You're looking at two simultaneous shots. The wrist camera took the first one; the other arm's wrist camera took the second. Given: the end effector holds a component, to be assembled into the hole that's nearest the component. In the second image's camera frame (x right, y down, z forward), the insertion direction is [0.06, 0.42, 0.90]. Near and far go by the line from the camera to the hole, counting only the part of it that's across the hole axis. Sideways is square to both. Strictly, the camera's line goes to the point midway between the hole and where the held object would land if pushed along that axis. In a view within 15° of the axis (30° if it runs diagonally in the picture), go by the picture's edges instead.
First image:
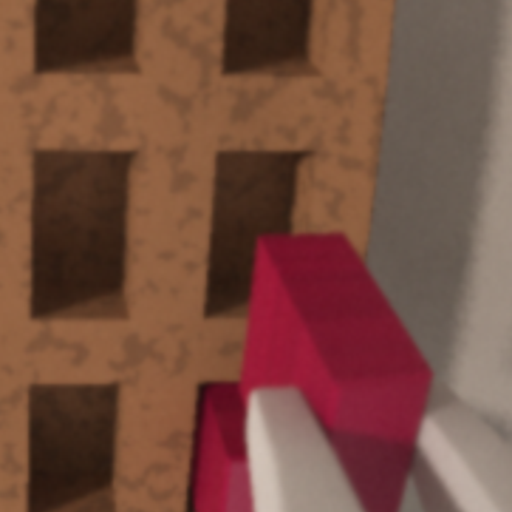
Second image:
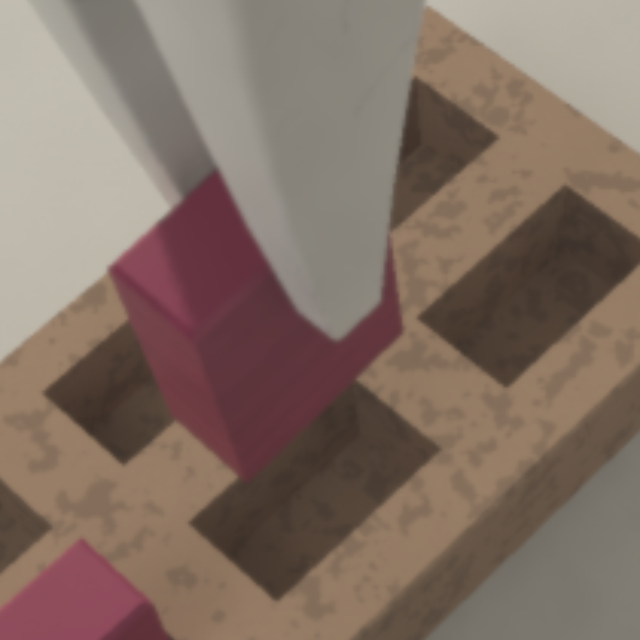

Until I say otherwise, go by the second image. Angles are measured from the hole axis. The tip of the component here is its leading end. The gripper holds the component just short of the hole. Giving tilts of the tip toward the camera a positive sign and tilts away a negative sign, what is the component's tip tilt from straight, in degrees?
-6°
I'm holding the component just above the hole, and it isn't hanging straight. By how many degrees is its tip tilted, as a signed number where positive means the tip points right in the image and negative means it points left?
2°
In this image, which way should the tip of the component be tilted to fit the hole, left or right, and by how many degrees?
Left, 2 degrees
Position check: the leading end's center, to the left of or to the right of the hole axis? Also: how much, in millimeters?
0 mm
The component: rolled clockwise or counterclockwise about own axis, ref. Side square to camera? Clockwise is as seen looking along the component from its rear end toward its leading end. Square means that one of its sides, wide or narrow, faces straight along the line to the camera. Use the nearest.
counterclockwise
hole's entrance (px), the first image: (259, 237)
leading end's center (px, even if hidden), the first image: (288, 310)
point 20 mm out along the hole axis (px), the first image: (291, 304)
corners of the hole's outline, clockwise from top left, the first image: (216, 150), (317, 150), (299, 317), (203, 319)
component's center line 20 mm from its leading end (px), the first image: (337, 409)
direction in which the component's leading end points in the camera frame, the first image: [-0.08, -0.38, 0.92]
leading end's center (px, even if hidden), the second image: (289, 377)
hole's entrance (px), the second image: (315, 485)
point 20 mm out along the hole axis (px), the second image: (295, 389)
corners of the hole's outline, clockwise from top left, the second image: (187, 522), (351, 375), (442, 449), (276, 602)
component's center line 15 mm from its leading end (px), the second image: (268, 303)
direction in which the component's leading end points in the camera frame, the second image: [0.06, 0.33, 0.94]
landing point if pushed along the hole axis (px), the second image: (311, 482)
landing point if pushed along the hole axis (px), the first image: (255, 237)
